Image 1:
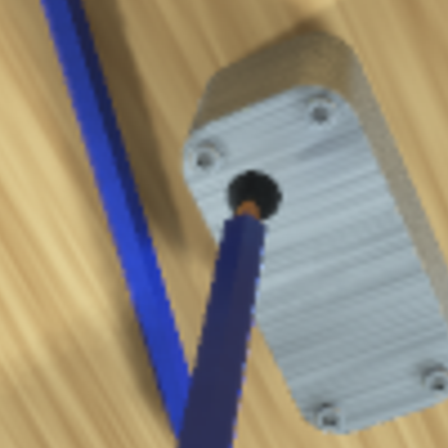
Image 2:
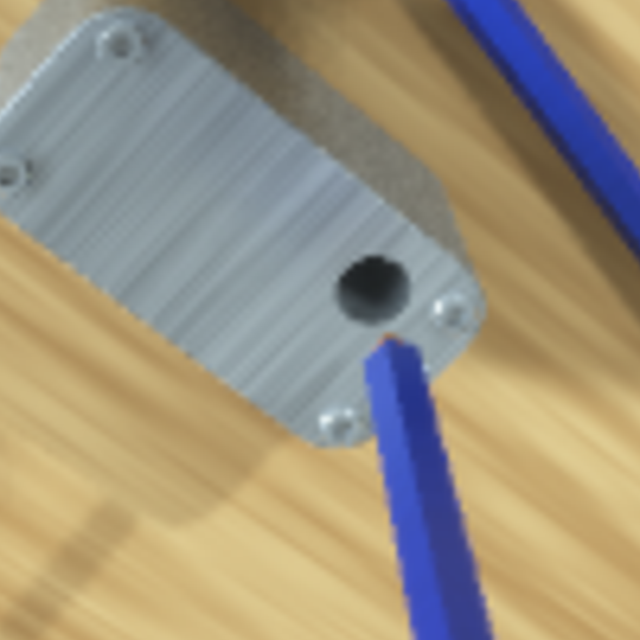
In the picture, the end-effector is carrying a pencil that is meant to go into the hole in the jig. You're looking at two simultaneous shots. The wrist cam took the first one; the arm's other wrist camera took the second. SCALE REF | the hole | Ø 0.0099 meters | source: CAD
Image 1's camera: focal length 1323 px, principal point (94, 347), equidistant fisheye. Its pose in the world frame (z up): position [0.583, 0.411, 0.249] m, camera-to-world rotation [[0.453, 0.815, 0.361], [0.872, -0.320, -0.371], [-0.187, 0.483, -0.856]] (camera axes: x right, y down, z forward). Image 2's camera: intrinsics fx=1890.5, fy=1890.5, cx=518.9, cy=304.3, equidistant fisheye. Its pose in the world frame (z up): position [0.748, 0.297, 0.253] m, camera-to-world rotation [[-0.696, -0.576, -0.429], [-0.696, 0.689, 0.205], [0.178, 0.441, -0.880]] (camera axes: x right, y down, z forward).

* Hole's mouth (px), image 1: (253, 196)
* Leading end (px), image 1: (250, 198)
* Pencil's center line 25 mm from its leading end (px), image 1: (236, 278)
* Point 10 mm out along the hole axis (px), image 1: (248, 219)
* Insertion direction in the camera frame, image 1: [0.19, -0.48, 0.86]
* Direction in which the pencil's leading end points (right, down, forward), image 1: [0.19, -0.58, 0.79]
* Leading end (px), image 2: (387, 334)
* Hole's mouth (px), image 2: (373, 290)
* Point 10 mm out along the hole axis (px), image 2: (382, 325)
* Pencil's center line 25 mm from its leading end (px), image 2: (404, 411)
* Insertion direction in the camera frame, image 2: [-0.18, -0.44, 0.88]
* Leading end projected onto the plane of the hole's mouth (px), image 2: (380, 308)
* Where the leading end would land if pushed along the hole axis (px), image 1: (254, 182)
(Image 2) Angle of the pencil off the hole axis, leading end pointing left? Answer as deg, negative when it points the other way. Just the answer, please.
-1
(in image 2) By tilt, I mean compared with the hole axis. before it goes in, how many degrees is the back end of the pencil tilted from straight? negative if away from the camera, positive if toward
+7°
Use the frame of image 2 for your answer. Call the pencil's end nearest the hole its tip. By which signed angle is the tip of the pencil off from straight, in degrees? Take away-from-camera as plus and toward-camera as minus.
+7°
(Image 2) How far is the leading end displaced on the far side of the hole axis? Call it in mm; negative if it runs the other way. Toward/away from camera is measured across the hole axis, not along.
+2.7
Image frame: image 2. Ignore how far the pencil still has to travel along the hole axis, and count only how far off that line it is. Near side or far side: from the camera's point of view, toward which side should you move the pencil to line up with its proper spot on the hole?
Near side
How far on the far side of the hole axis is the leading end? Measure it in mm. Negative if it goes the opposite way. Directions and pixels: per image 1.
-2.7
